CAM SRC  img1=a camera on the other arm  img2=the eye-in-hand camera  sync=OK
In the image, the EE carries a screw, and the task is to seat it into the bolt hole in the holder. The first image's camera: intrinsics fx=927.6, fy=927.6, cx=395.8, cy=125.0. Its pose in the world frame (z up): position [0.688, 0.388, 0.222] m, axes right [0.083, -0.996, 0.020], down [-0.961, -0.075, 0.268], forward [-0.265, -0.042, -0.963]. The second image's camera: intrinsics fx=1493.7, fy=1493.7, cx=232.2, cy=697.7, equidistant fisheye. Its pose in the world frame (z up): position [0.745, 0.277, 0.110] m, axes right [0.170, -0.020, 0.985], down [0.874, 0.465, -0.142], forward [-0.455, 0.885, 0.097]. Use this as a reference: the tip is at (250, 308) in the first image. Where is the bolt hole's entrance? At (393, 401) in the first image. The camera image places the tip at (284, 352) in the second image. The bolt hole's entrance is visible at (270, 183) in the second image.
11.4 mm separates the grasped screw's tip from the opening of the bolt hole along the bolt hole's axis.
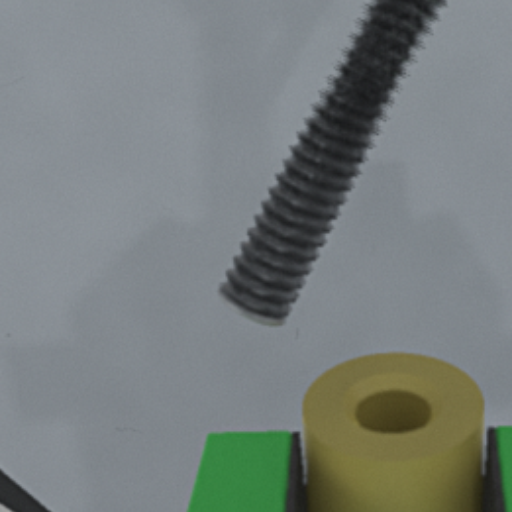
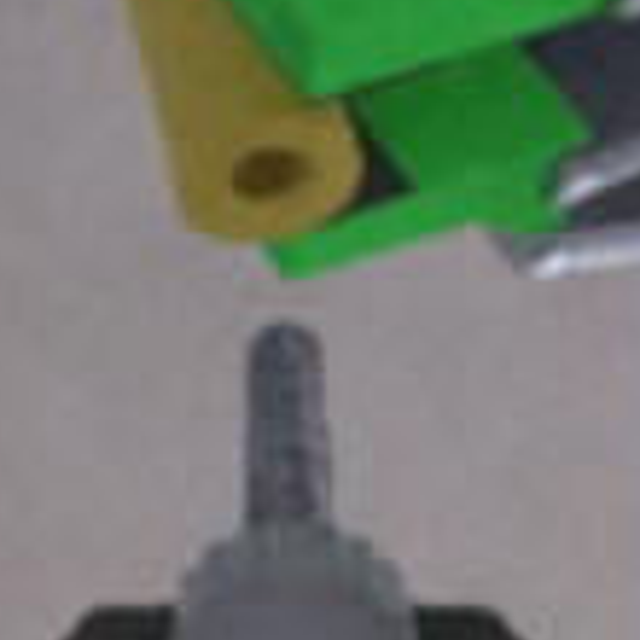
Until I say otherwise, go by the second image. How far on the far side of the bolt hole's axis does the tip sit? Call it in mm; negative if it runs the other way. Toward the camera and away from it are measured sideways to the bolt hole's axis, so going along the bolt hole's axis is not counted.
13.9
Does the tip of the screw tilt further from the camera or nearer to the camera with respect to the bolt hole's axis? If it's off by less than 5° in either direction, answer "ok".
Further
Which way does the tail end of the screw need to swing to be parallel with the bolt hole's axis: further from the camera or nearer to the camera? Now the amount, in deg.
31° further
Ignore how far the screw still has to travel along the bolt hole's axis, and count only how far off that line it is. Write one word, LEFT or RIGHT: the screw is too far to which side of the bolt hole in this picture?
LEFT
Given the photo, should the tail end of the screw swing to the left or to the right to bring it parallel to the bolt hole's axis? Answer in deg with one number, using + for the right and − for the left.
6
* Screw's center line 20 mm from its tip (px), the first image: (338, 134)
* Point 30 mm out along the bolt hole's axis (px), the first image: (387, 133)
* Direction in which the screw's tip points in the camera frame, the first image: [-0.45, 0.89, 0.05]
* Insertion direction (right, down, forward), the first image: [0.02, 0.95, 0.31]
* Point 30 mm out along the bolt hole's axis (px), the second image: (343, 423)
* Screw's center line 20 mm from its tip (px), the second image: (287, 445)
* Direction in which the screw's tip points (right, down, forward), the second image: [0.02, -0.64, 0.77]
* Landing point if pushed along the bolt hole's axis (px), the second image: (260, 269)
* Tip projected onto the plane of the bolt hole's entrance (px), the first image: (257, 404)
